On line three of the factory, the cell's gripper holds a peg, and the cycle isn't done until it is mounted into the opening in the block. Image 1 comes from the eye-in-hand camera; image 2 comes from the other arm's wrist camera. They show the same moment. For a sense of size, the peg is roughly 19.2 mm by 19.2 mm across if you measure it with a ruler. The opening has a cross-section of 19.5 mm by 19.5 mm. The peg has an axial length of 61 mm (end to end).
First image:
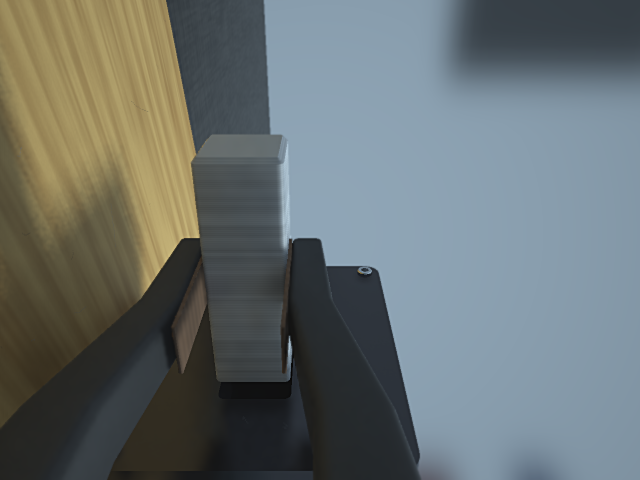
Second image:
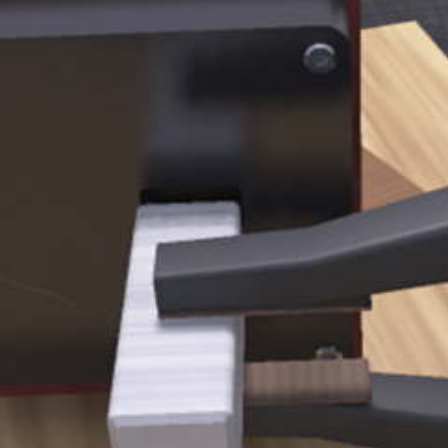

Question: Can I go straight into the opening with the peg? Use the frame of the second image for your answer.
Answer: Yes. It's lined up and straight, so guide it straight in.
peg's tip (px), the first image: x=257, y=360
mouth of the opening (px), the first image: x=257, y=372
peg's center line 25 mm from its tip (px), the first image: x=251, y=283
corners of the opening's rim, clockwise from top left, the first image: x=228, y=349, x=293, y=349, x=290, y=398, x=217, y=398
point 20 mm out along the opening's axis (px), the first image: x=253, y=314
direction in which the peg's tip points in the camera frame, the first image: [0.00, 0.89, 0.45]
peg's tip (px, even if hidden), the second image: x=192, y=243
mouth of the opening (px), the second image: x=194, y=229
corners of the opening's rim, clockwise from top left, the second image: x=137, y=188, x=240, y=184, x=247, y=268, x=150, y=272
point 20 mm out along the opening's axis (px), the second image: x=189, y=290
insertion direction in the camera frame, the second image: [-0.03, -0.69, 0.73]
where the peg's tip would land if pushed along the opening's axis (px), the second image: x=193, y=229
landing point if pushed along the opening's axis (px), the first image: x=257, y=372
